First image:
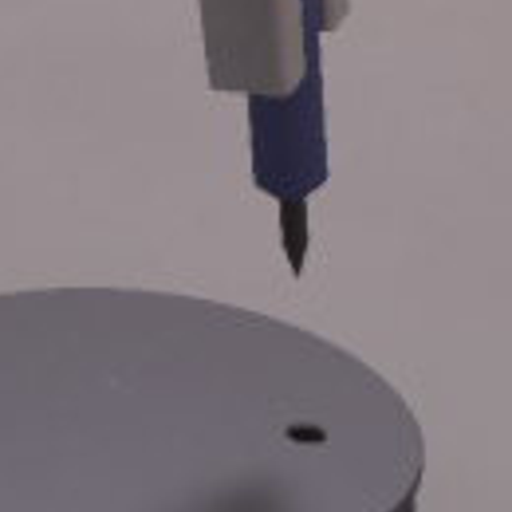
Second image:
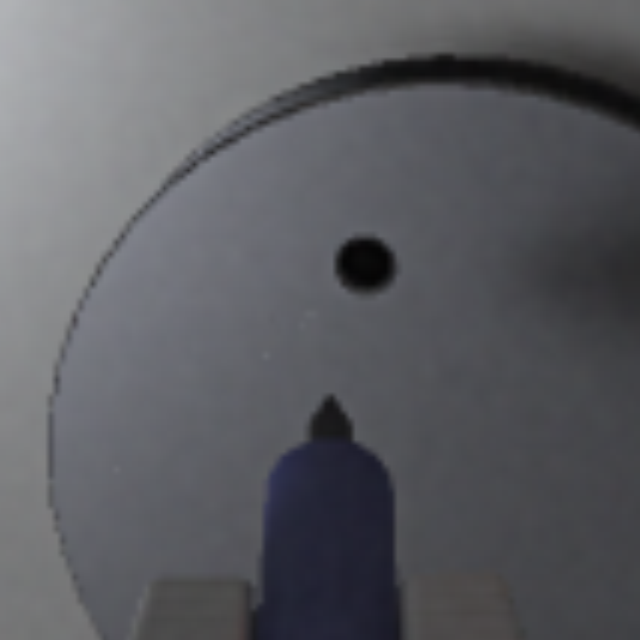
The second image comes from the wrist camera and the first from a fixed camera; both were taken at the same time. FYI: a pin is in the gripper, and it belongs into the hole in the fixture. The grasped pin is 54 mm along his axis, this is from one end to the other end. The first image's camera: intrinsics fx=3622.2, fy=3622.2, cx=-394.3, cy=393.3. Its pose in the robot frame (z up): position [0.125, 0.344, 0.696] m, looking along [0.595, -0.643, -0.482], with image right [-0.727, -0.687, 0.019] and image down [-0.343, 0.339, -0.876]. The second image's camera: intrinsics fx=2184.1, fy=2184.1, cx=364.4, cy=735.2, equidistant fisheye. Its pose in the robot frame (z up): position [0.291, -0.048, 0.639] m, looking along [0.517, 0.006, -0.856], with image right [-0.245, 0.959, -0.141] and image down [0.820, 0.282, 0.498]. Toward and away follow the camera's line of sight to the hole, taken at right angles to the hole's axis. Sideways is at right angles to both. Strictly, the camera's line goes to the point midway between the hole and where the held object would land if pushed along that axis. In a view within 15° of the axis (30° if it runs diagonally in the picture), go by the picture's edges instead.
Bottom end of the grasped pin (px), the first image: (297, 276)
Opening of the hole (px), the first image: (306, 433)
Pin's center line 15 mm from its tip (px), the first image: (291, 184)
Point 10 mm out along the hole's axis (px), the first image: (314, 372)
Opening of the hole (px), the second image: (365, 266)
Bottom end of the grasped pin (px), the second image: (330, 397)
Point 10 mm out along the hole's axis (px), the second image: (350, 299)
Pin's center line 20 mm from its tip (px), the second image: (329, 518)
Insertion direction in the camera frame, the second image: [0.14, -0.50, 0.86]
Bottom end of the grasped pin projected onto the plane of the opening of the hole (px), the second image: (370, 305)
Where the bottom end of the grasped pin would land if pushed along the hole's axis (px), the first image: (278, 427)
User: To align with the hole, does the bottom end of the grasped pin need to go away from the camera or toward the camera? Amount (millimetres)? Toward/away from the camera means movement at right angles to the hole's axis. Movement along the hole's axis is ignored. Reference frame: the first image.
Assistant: 1 mm toward
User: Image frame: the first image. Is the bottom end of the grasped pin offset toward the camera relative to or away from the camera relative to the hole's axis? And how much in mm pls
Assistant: 1 mm away
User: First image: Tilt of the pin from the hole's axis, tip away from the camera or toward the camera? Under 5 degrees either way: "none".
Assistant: Away
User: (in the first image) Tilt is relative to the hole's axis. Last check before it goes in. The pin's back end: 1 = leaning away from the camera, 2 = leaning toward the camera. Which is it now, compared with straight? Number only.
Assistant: 2
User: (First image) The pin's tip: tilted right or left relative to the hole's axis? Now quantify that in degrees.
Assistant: 9 degrees right
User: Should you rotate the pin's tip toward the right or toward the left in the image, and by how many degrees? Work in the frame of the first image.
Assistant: Toward the left, 9°
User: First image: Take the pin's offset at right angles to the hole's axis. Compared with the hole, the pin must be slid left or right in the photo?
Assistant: Right
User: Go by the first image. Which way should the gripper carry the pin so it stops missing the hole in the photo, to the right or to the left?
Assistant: It should carry it to the right.
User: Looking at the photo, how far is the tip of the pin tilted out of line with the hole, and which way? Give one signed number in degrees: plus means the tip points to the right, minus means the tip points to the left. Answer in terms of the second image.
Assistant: -11°
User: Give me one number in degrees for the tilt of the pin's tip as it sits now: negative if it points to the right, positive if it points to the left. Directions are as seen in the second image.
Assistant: +11°
